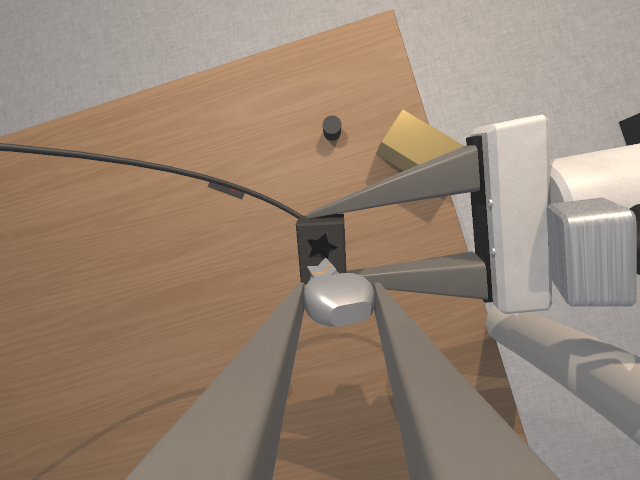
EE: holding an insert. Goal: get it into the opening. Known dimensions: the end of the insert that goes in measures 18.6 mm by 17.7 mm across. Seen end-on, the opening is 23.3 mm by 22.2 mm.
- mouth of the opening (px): (321, 248)
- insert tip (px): (320, 273)
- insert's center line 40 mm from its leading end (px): (347, 309)
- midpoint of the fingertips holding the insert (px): (338, 293)
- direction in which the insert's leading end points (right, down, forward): [-0.28, -0.27, 0.92]
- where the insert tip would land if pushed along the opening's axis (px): (324, 245)
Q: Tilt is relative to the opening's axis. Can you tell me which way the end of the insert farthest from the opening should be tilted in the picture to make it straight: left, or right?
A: Left
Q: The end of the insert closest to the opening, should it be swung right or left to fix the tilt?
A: It should be swung right.
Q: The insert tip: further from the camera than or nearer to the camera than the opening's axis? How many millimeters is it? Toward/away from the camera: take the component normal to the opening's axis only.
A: nearer, 2.5 mm
